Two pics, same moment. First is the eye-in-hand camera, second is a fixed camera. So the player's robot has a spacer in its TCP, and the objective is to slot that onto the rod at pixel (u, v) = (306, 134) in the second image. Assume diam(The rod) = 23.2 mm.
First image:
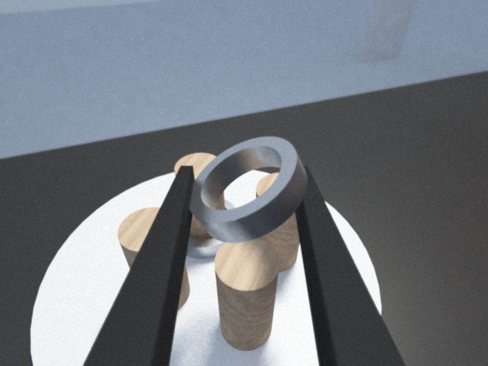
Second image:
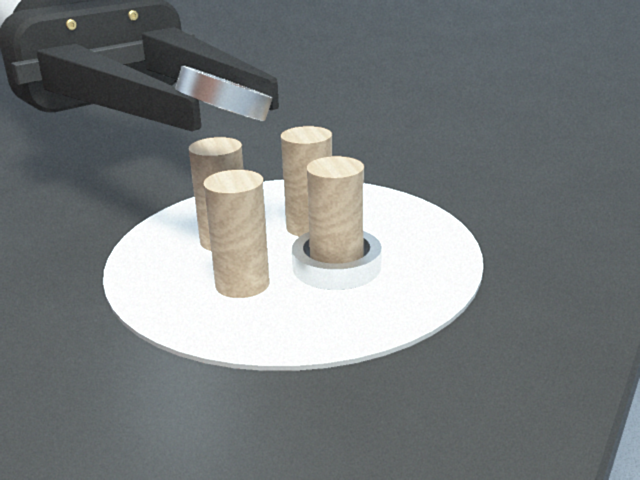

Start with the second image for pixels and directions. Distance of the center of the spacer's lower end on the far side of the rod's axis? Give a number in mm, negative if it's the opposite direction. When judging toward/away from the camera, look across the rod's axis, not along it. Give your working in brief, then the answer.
The second image: bottom at (220, 105), rod at (306, 134)
The first image: bottom at (252, 196), rod at (147, 227)
Let g be the gap along the axis, d the offset away from the second image's camera, and s the offset to the right in the second image
s ≈ -36.5 mm
In the second image it looks 13.4 mm out along the axis: 0.94 g + 0.33 d + 0.02 s = 13.4
In the first image it looks 35.7 mm across the axis (right is positive): -0.85 d - 0.53 s = 35.7
Solving: g = 21.8 mm, d = -19.2 mm
Answer: -19.2

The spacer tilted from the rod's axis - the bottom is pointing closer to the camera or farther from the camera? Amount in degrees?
15° closer

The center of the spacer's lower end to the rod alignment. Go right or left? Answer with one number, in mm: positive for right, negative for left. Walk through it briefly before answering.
Bottom at (220, 105), rod at (306, 134)
Gap along the axis ≈ 21.6 mm
Pushed straight on, it lands at (225, 154)
Its miss has a component of 82.3 px left
Scale that way ≈ 2.26 px/mm
Offset = 82.3 / 2.26 = 36.4 mm
Answer: 36.4
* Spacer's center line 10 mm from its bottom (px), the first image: (239, 175)
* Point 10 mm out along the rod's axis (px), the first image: (142, 210)
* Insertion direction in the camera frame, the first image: [0.00, 0.76, 0.66]
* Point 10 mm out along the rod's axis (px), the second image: (305, 113)
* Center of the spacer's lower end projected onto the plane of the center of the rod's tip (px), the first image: (251, 237)

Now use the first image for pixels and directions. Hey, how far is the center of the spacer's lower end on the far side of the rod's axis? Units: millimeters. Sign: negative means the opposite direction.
-12.9

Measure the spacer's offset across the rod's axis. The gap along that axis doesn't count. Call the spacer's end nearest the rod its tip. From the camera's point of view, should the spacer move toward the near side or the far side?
Toward the far side.

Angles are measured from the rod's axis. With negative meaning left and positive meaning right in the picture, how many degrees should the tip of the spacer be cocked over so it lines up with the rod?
-25°

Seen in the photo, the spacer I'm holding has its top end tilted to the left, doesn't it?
Yes

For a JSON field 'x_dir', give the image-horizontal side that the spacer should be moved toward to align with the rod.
left

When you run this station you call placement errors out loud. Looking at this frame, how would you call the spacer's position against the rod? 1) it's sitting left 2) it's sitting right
2
